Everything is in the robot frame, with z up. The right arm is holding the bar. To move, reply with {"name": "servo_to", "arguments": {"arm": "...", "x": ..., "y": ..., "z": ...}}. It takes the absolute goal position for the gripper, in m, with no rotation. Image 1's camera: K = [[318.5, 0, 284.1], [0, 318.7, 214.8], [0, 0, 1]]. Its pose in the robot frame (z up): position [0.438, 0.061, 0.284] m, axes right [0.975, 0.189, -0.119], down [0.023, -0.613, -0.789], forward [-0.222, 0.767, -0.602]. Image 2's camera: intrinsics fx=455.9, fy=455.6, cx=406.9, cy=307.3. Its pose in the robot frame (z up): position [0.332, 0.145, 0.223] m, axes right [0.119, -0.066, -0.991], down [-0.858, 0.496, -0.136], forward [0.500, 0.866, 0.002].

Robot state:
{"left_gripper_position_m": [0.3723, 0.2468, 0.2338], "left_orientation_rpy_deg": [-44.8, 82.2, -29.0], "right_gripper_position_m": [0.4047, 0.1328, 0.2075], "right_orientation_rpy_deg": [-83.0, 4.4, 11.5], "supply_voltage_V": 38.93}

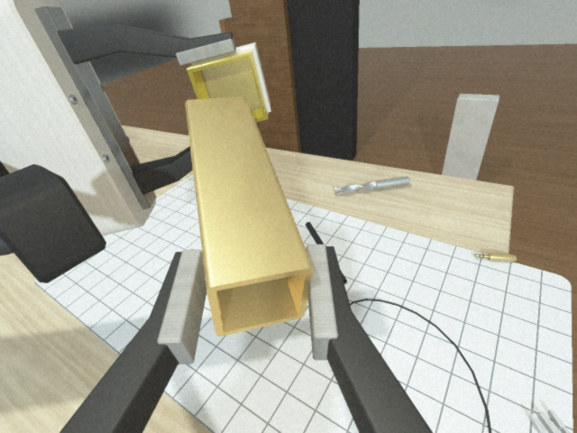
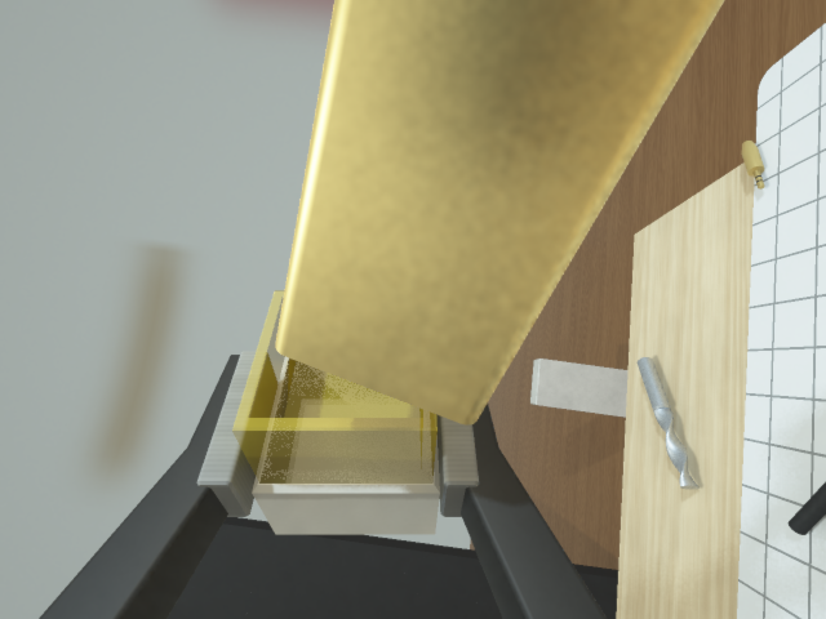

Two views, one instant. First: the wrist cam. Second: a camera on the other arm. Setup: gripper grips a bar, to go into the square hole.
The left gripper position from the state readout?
[0.3723, 0.2468, 0.2338]
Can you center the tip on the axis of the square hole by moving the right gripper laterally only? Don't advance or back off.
{"name": "servo_to", "arguments": {"arm": "right", "x": 0.4107, "y": 0.1355, "z": 0.2190}}
